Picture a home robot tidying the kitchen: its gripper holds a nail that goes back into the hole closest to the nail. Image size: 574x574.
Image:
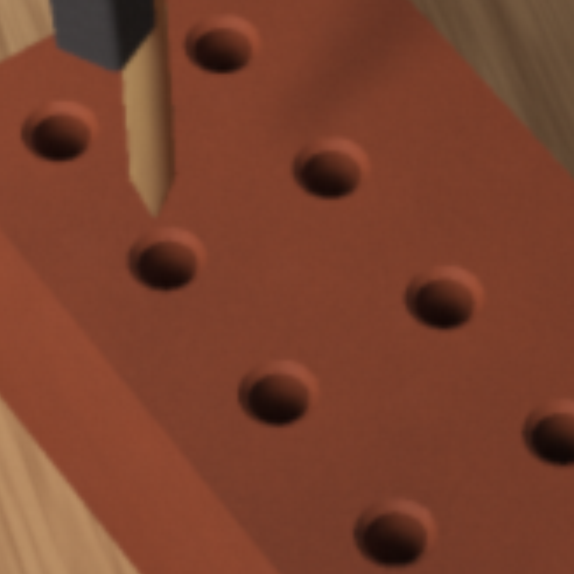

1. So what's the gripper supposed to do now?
Tilt the nail's upper end 2° left, pivoting on its lower end. Move the nail 3 mm to the far side. Then guide it straight in.
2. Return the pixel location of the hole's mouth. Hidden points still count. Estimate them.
(166,259)
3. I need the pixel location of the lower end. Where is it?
(155,215)
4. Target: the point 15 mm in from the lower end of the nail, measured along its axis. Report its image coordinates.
(149,120)
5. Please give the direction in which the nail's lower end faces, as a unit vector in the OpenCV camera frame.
[-0.05, 0.47, 0.88]
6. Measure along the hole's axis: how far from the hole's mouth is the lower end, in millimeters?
11 mm
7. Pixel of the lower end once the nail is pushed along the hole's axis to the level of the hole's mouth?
(163,281)
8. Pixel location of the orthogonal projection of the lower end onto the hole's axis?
(159,193)
